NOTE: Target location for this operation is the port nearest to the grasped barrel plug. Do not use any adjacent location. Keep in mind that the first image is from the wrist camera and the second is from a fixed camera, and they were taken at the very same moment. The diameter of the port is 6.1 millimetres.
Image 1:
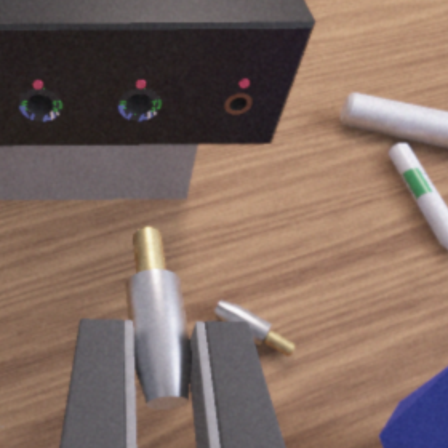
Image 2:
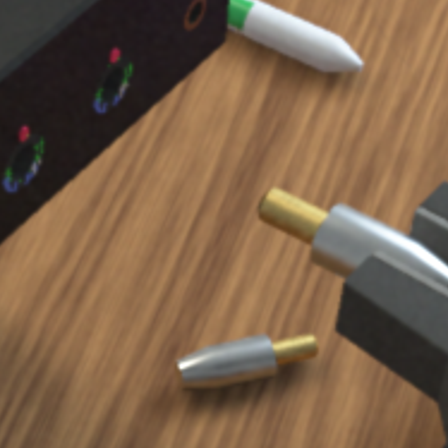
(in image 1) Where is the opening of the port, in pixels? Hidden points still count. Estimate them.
(139, 104)
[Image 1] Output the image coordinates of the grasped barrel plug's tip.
(146, 232)
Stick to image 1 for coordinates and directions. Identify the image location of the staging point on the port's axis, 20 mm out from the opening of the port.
(145, 173)
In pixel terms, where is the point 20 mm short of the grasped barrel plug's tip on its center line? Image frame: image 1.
(158, 331)
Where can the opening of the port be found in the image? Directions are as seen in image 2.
(112, 84)
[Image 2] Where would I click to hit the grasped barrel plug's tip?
(264, 201)
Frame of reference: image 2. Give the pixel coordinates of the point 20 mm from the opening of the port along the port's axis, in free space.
(219, 140)
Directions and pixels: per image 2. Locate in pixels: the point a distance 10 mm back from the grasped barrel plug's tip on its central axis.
(321, 230)
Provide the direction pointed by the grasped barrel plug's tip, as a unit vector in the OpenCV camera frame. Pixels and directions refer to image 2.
[-0.80, -0.46, 0.38]
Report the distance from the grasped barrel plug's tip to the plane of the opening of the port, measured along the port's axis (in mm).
28.7
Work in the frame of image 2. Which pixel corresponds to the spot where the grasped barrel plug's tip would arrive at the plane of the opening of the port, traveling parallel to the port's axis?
(111, 121)
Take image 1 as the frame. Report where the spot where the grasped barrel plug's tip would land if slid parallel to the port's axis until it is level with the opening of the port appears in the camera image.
(137, 129)
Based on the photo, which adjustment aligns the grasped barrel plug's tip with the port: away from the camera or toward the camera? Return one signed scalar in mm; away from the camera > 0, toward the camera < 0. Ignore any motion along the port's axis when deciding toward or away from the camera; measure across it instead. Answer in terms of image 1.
-7.5
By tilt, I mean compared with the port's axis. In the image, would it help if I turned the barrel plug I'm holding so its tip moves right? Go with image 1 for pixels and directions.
Yes
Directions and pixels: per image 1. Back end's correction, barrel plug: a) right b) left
b
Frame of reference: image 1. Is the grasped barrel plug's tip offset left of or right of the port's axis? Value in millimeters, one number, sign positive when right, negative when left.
-0.9
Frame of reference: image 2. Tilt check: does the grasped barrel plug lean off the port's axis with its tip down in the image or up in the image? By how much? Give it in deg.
1 degree down
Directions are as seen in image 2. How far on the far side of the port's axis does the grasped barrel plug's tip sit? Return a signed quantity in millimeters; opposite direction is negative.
5.7
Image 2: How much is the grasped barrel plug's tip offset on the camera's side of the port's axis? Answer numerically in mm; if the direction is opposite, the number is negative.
-5.7
